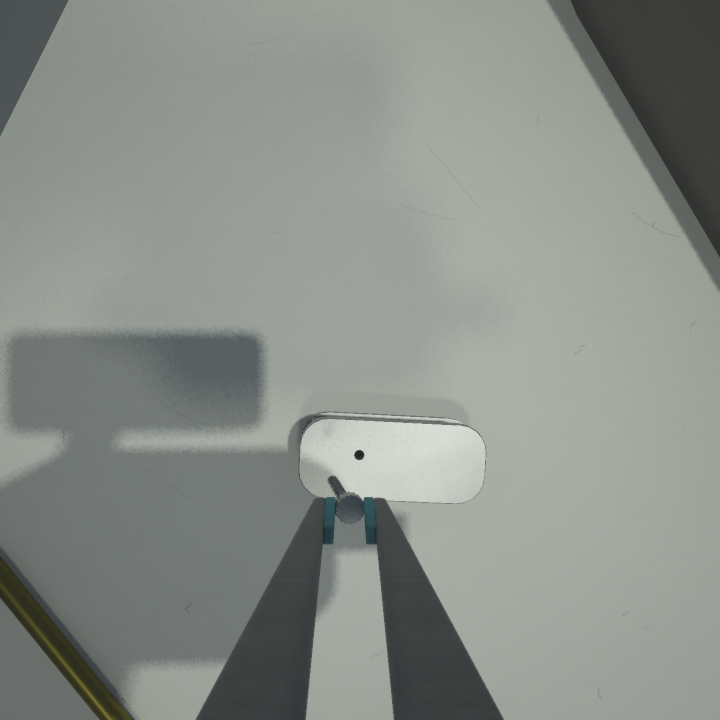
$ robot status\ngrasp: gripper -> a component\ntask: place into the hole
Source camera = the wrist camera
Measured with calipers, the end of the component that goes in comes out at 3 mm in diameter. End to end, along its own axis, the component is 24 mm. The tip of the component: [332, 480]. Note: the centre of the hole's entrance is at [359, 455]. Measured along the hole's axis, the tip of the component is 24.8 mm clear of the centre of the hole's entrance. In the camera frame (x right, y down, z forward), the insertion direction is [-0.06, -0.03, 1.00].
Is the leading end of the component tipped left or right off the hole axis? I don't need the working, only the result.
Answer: left
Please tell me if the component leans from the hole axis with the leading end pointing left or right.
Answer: left
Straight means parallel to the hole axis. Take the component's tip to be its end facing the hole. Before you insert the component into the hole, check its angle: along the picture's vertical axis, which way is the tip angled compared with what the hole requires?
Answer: Up
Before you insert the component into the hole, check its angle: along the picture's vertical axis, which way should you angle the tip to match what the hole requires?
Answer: Down
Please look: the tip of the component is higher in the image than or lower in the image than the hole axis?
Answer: lower
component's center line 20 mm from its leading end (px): [347, 503]
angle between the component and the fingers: 13 degrees
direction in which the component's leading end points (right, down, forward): [-0.21, -0.08, 0.97]
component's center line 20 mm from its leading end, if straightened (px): [334, 500]
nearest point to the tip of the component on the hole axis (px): [366, 472]
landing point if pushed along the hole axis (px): [330, 462]
